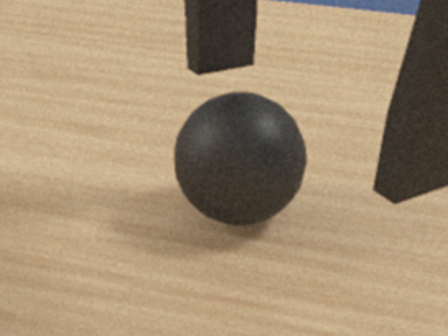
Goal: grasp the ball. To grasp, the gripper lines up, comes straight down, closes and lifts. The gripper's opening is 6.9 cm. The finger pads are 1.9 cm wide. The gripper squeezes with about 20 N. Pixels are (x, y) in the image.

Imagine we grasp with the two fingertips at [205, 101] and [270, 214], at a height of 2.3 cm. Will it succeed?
Yes
